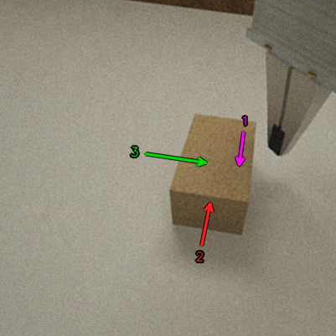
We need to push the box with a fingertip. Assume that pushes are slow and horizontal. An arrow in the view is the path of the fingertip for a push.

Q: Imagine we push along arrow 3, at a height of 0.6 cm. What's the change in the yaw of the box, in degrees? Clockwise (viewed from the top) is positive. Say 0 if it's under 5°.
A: 22

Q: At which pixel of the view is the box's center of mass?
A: (216, 170)

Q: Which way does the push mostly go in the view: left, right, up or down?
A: right

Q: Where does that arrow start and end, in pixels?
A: From (146, 154) to (205, 162)
